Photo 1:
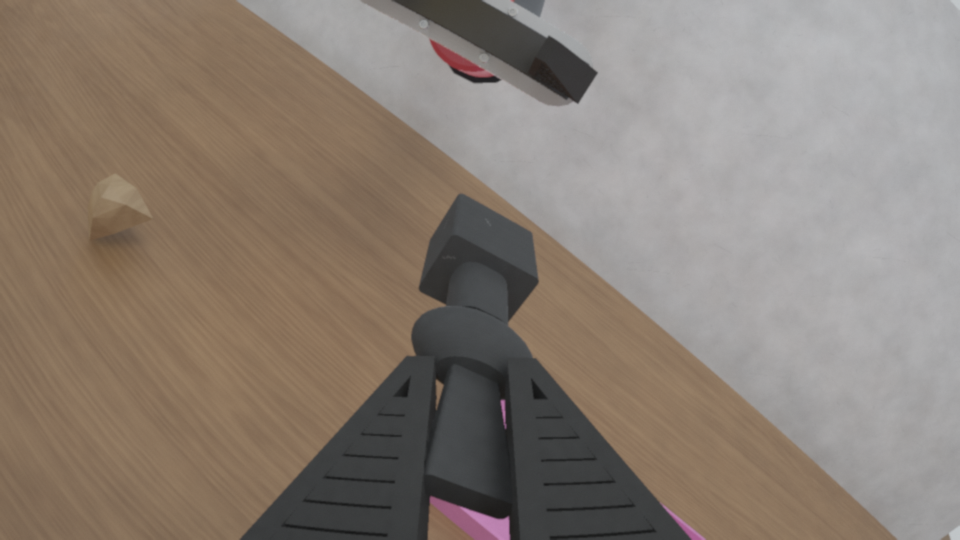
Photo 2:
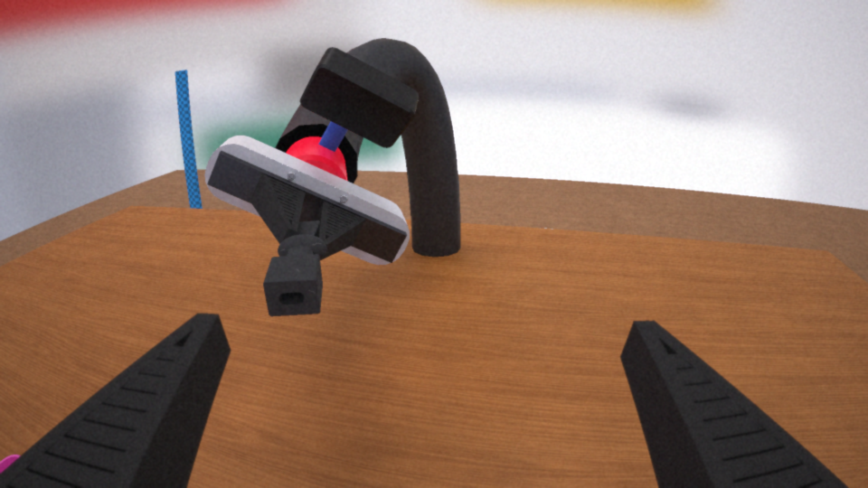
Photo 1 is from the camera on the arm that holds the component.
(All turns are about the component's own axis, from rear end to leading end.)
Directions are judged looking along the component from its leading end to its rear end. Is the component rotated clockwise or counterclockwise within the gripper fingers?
Counterclockwise
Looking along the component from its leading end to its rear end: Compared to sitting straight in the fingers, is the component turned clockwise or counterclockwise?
Counterclockwise
